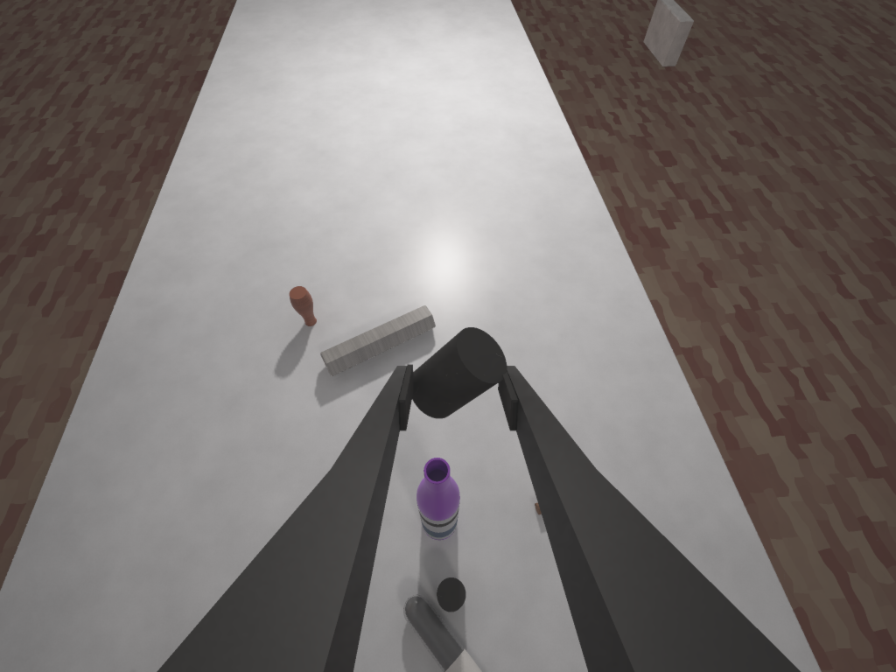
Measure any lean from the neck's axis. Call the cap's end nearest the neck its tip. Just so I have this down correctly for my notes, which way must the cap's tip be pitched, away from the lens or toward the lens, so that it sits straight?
Away
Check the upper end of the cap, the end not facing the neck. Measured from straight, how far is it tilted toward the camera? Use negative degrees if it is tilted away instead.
-2°
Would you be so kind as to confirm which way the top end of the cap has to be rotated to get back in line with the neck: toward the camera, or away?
Toward
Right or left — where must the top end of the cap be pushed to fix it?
It must be pushed to the left.
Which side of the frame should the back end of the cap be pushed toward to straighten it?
Left
